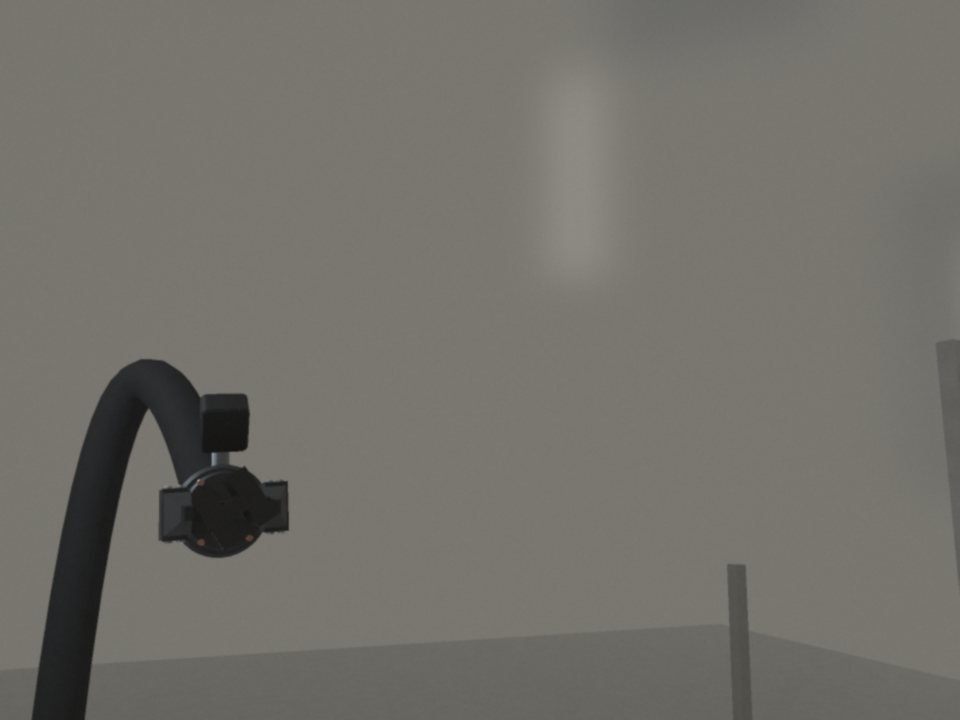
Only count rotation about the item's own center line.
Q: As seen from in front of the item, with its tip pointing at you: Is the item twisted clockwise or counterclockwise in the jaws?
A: Counterclockwise

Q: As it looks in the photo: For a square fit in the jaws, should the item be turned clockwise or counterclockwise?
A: Clockwise
